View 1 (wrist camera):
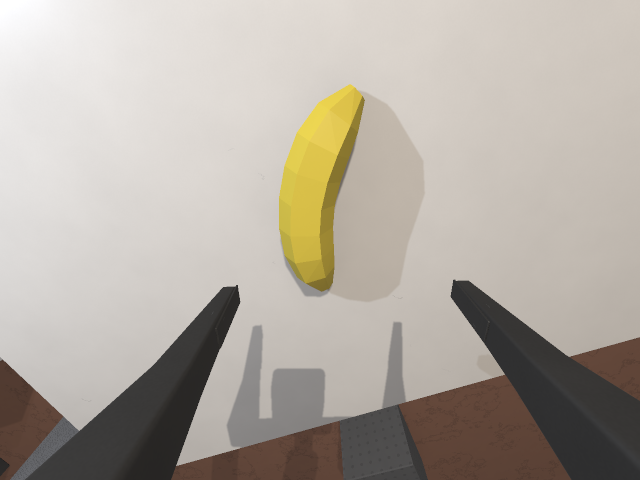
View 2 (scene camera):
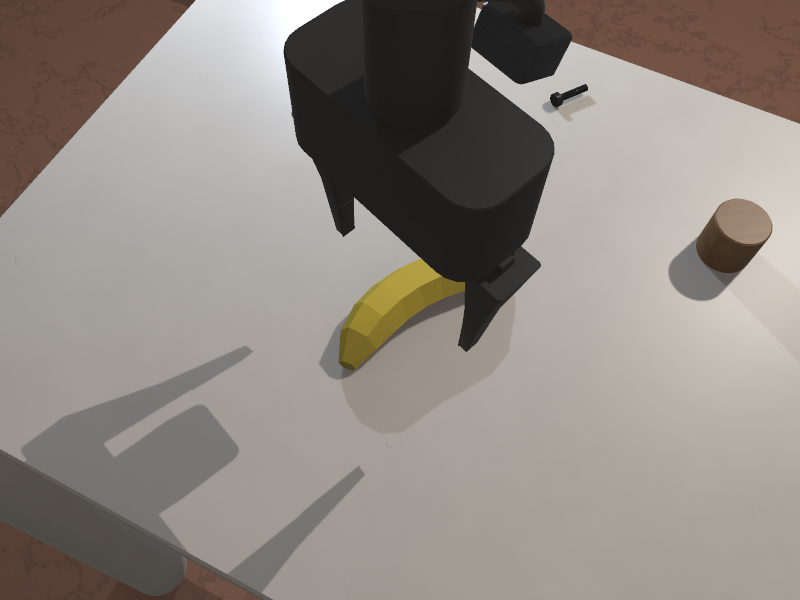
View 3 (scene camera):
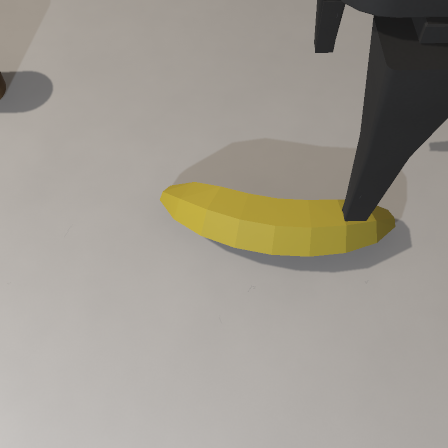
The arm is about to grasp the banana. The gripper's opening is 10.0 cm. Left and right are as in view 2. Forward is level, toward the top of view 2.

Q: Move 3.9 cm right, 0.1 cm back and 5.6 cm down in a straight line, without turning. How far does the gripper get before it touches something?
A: About 5.7 cm
